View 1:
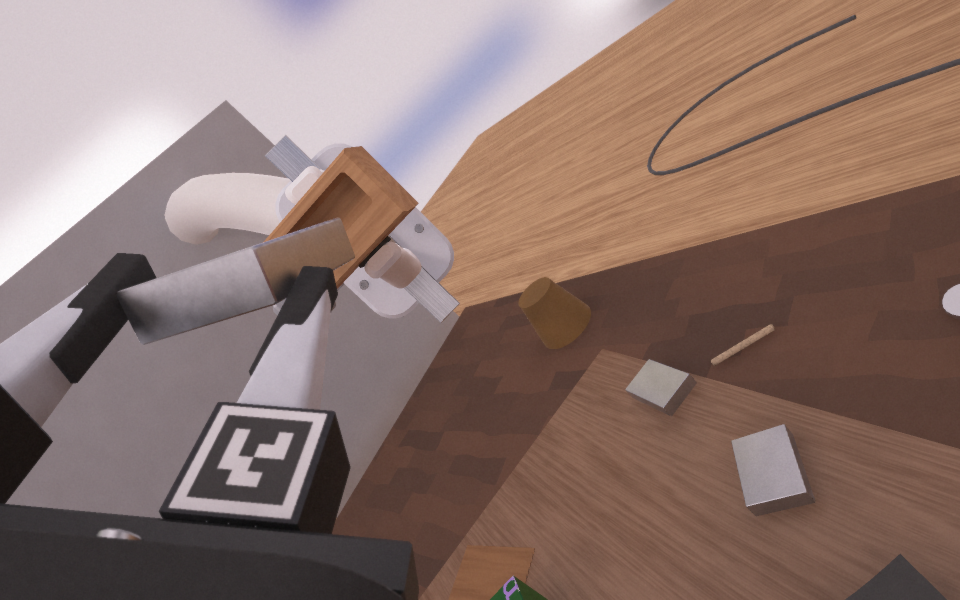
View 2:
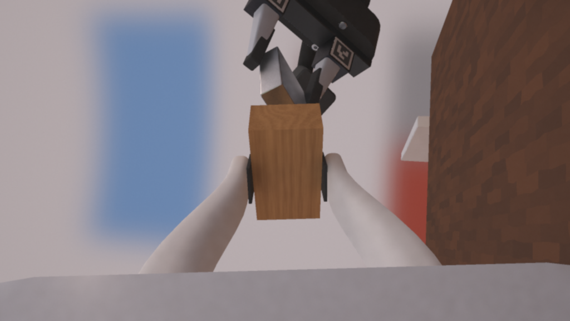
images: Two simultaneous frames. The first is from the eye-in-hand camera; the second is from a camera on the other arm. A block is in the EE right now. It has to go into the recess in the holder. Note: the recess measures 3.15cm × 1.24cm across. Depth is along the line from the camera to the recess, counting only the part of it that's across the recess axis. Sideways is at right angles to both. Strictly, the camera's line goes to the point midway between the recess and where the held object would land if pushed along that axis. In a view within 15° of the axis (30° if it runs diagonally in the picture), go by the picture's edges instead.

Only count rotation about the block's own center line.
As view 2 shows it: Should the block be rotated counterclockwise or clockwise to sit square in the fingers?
counterclockwise

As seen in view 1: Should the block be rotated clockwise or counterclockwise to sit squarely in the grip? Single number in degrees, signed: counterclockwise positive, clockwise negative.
-21
